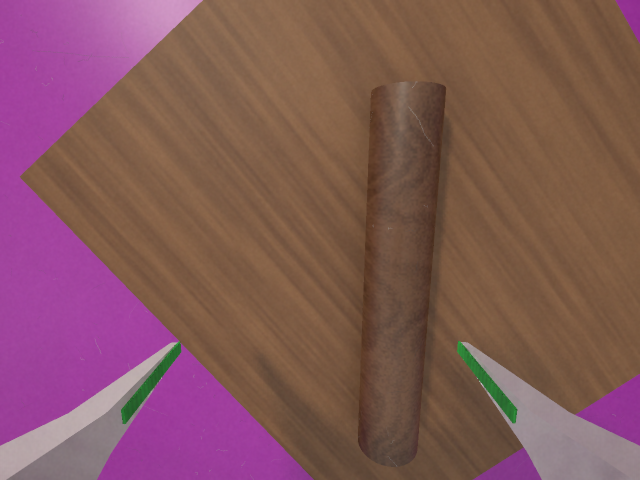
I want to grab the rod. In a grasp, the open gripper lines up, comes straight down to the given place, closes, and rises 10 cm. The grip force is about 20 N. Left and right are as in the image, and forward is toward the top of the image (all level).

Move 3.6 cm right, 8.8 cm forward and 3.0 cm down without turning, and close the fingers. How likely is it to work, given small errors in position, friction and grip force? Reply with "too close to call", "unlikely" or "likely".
too close to call

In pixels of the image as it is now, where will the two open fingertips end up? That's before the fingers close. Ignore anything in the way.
[282, 113] and [532, 113]

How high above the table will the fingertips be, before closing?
1.8 cm
